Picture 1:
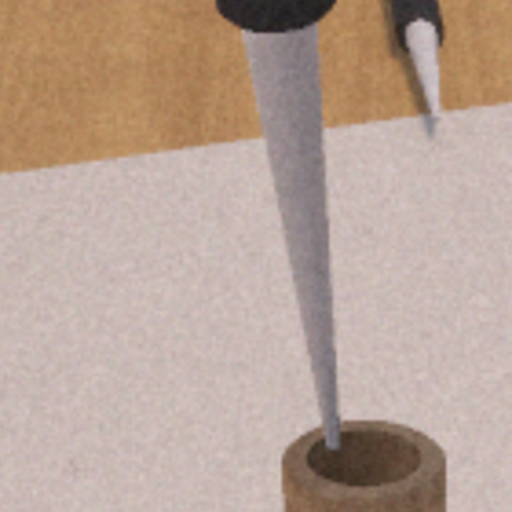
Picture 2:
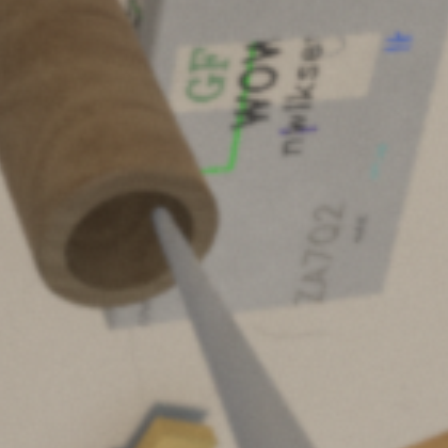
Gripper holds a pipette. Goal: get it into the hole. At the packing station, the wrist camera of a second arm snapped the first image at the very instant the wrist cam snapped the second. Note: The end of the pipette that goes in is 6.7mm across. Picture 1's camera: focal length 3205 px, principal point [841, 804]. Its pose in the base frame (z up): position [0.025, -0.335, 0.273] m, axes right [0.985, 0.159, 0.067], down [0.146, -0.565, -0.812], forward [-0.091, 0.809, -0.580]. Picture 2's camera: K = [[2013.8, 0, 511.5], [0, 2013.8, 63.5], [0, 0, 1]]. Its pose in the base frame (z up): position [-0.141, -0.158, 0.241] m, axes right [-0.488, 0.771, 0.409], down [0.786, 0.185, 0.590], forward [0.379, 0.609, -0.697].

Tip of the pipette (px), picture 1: [333, 445]
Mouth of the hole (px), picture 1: [364, 457]
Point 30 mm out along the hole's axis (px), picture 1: [357, 161]
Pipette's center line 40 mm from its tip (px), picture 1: [282, 47]
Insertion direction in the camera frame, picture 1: [-0.07, 0.81, 0.58]
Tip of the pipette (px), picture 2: [159, 214]
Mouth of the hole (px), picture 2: [130, 241]
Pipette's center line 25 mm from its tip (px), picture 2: [257, 413]
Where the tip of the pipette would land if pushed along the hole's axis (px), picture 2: [158, 212]
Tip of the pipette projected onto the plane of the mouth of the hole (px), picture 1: [333, 447]
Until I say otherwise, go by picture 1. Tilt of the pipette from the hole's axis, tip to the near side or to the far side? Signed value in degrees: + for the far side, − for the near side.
1
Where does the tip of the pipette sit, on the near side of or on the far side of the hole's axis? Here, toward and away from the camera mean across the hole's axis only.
Far side
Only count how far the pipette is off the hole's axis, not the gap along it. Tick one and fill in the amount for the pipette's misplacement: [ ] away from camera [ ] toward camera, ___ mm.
Away from camera, 2.0 mm
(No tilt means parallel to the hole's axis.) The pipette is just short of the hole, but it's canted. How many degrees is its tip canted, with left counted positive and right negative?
-5°
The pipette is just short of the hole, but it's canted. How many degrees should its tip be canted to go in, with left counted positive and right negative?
+5°
